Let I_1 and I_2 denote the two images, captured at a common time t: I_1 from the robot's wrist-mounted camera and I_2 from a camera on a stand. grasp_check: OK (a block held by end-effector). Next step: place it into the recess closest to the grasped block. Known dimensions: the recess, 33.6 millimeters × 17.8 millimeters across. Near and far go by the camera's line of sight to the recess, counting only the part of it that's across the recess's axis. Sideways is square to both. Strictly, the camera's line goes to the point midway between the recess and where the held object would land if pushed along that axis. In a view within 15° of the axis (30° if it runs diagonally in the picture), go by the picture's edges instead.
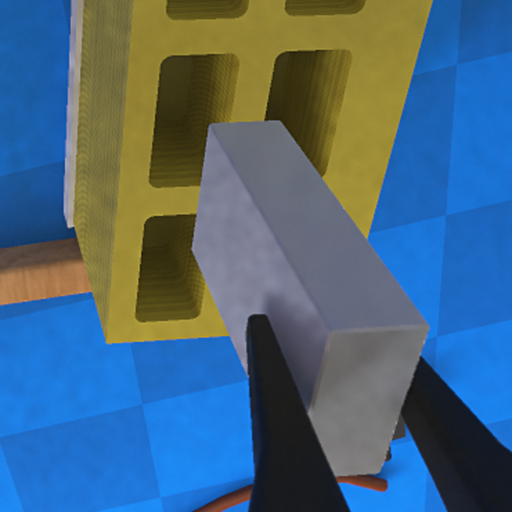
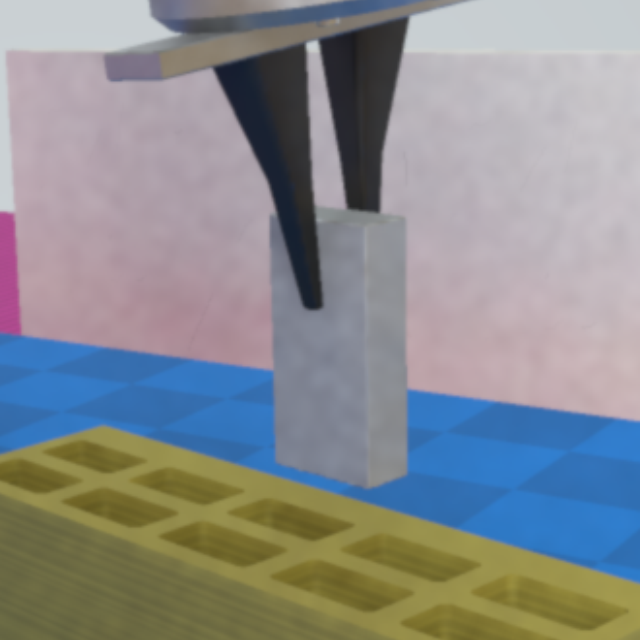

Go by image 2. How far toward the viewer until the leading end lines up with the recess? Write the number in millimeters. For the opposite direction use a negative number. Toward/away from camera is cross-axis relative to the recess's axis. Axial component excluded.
+1
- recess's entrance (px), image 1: [192, 123]
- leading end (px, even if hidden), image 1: [234, 187]
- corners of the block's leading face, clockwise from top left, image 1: [210, 124], [278, 121], [255, 245], [193, 249]
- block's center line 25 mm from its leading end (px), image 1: [274, 260]
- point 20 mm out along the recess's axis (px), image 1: [216, 167]
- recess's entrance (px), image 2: [341, 584]
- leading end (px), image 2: [340, 469]
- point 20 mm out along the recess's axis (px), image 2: [340, 507]
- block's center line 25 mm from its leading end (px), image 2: [338, 369]
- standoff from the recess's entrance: 29 mm
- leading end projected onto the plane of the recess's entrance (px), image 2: [341, 583]
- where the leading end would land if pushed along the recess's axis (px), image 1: [196, 121]

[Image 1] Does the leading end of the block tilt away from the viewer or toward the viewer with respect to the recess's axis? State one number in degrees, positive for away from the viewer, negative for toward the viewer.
0
